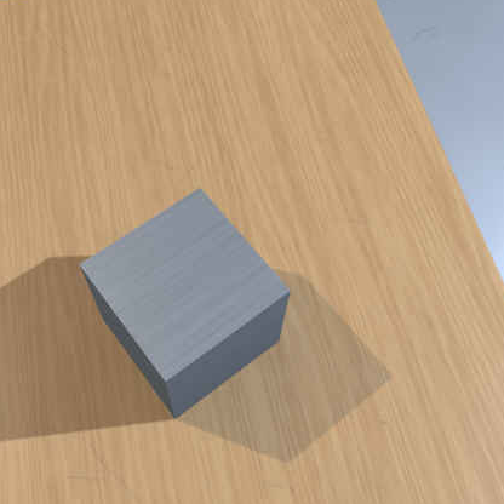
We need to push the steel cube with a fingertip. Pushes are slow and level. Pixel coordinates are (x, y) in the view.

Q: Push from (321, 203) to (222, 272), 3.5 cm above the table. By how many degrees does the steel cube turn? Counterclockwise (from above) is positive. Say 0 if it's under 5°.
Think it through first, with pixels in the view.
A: In the view, it goes mostly left.
The center of mass is at (187, 306). Projected to the push's height, it's at (186, 297).
The push's line passes through the center of mass.
Pushing left, through the center of mass, slides it with almost no turn.
Answer: 0
